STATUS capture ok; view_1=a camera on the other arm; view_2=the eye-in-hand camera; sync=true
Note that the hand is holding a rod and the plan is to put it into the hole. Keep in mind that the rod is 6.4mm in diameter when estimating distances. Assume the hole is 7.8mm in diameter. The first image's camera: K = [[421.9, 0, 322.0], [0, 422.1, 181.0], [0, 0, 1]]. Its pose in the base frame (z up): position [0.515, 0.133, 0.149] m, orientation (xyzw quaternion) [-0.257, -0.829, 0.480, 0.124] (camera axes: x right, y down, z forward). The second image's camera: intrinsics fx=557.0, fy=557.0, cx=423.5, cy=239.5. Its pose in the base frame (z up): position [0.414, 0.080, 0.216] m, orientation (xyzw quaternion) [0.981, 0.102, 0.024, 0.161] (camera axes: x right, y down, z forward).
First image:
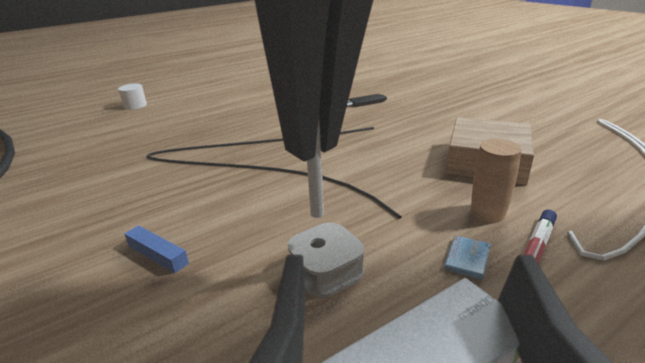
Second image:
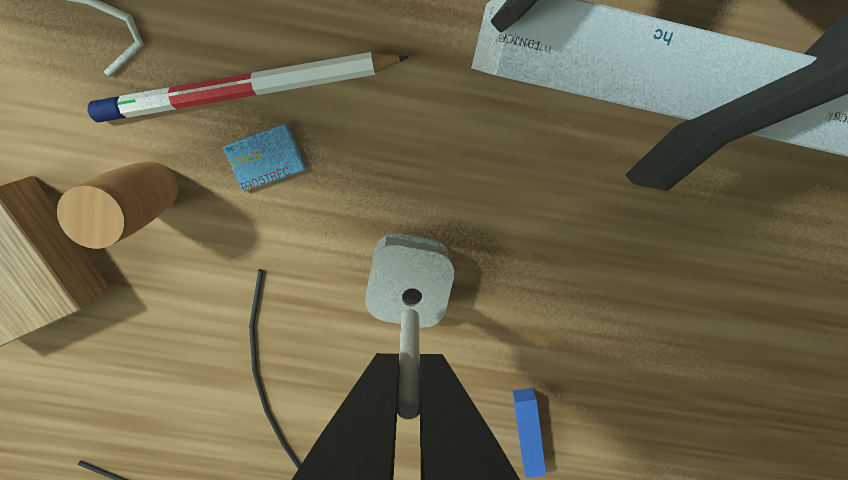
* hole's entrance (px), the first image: (317, 242)
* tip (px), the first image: (317, 215)
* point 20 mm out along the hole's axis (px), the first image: (315, 209)
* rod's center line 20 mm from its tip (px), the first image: (315, 179)
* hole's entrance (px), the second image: (412, 297)
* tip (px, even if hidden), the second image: (410, 316)
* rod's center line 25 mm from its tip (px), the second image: (409, 351)
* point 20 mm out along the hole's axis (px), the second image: (412, 321)
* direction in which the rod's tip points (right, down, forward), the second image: [-0.01, -0.32, 0.95]
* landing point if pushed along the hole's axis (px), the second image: (410, 297)
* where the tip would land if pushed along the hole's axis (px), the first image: (318, 242)

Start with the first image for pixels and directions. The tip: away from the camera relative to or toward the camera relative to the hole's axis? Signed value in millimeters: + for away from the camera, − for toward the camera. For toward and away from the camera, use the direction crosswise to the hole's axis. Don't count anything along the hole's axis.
0
